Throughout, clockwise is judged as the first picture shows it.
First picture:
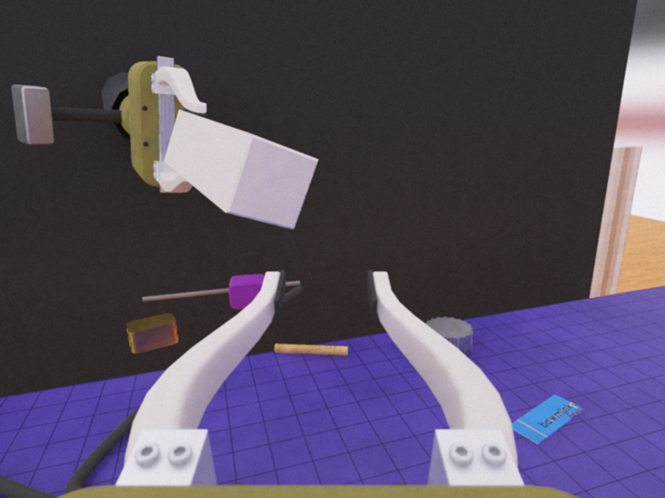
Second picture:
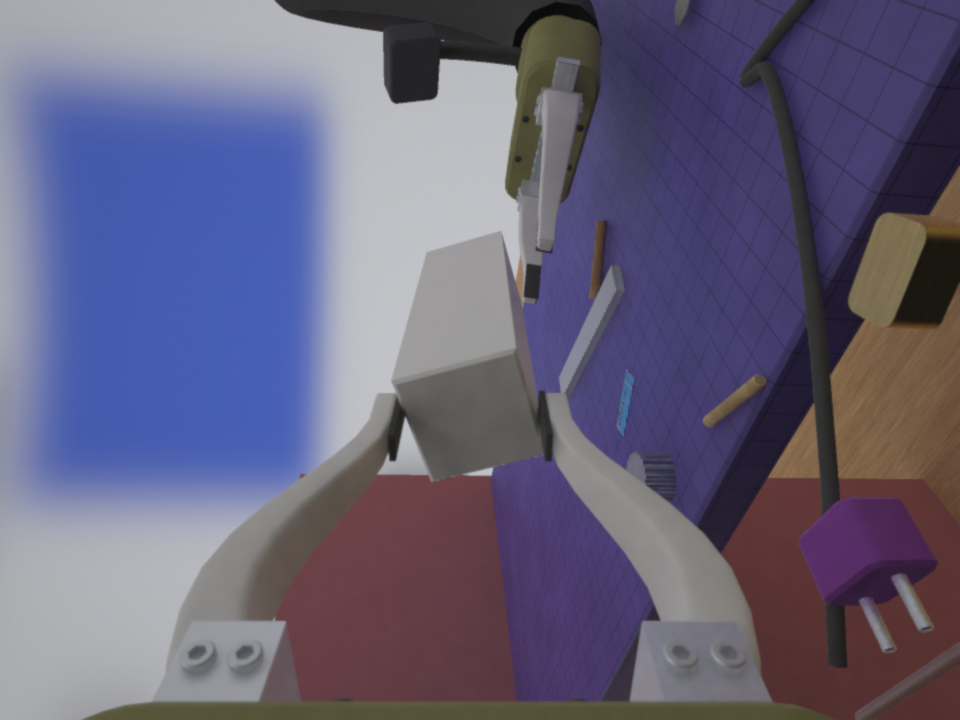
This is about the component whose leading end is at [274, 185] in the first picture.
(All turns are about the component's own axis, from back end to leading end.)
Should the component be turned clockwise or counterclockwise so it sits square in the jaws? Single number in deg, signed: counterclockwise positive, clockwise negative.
+16.3
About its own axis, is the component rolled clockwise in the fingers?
Yes
